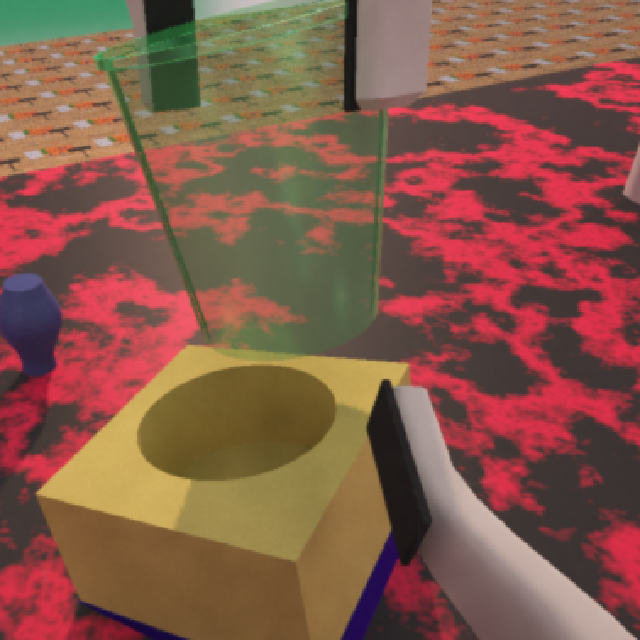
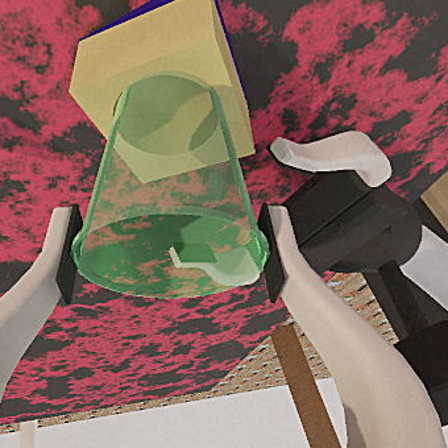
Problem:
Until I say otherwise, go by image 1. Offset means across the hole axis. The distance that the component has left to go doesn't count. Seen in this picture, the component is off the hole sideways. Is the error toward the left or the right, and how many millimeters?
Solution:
Toward the right, 17.0 mm
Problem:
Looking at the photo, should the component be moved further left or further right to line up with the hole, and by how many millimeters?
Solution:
Further left, 17.0 mm
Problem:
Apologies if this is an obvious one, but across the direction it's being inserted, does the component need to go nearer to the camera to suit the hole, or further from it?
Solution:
nearer
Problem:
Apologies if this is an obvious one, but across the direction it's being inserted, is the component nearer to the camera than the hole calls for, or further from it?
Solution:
further
